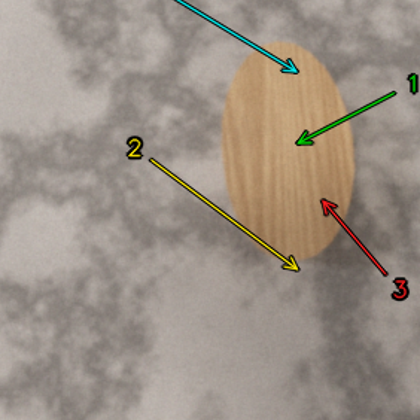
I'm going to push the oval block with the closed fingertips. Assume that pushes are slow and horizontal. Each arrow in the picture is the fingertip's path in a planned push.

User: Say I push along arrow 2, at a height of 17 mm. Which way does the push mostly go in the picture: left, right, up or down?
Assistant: right

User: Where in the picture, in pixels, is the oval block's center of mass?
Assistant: [284, 151]

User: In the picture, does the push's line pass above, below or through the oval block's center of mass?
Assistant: Below it

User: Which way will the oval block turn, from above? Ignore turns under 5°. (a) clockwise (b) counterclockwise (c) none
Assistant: b
